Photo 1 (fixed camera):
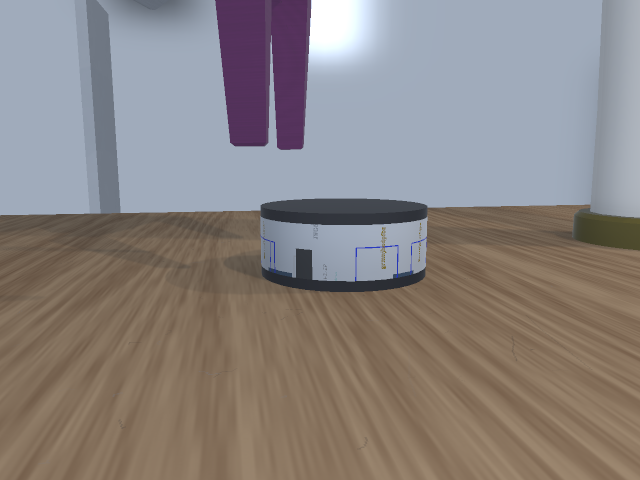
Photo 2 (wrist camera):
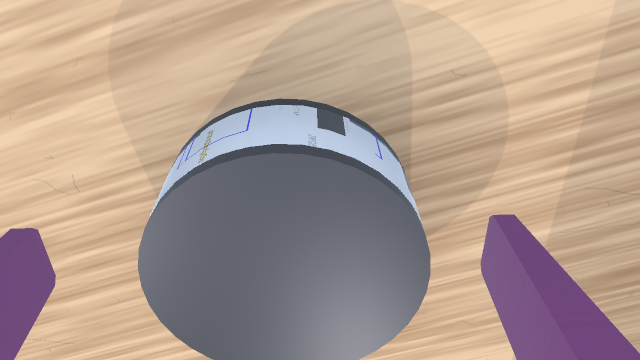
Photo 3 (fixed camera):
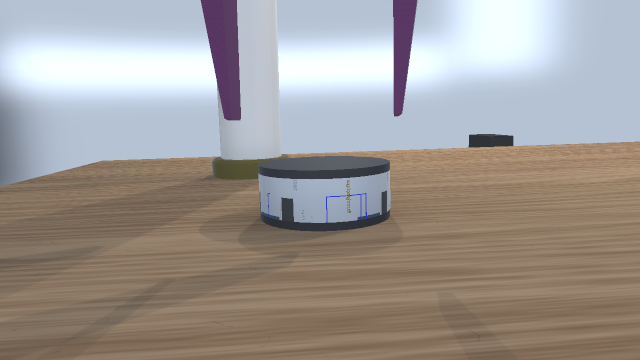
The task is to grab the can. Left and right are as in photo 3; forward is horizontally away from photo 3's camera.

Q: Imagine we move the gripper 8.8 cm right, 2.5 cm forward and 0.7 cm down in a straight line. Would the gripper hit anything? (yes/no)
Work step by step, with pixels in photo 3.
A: Path of the gripper's tip: (312, 118) to (455, 125)
Height above the table: 6.4 cm to 5.7 cm
Nothing is in the way.
Answer: no
